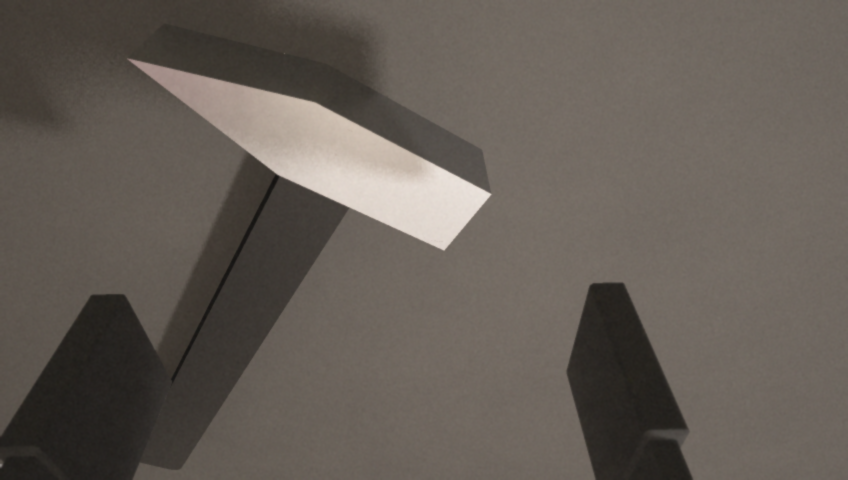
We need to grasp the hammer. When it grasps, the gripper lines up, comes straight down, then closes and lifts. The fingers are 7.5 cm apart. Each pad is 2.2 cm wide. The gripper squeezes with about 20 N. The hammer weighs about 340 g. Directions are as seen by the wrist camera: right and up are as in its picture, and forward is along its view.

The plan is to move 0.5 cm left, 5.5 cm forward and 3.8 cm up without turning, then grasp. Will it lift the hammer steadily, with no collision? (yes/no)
yes
